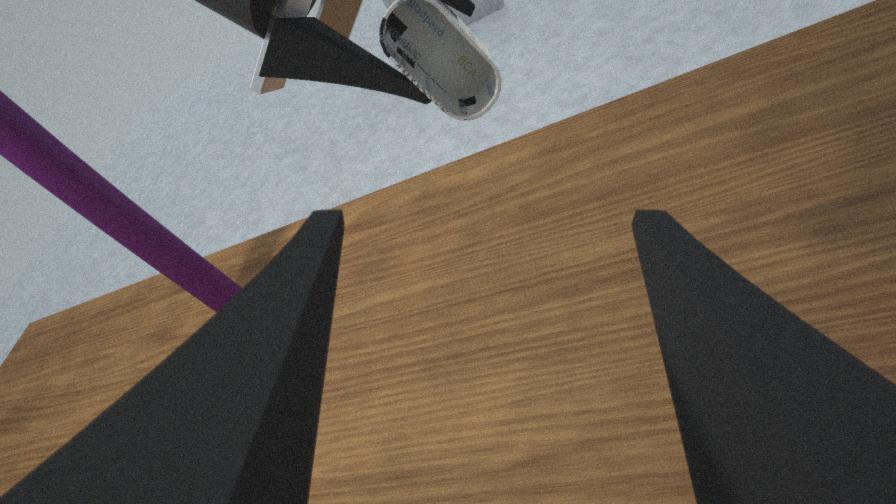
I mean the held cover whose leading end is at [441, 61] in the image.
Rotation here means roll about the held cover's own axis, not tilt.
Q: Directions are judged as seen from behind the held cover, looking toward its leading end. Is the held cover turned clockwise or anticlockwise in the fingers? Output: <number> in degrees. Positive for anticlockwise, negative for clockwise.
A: +18.5
